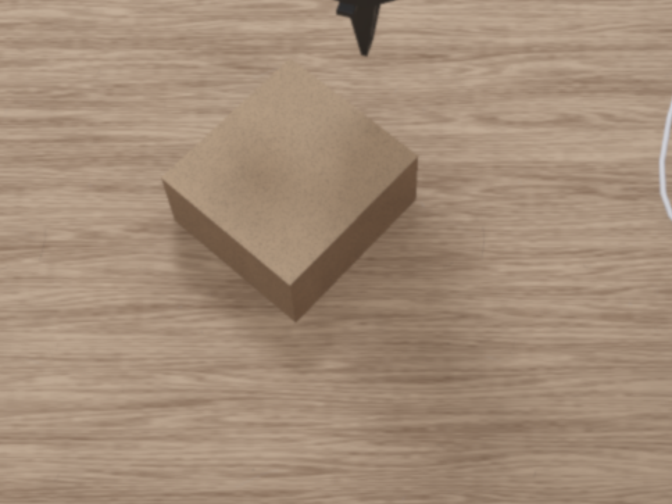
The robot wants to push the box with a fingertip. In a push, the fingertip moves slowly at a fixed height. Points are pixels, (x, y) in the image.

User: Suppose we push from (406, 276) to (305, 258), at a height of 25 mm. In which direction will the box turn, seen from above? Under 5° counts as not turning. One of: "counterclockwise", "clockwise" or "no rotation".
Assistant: clockwise
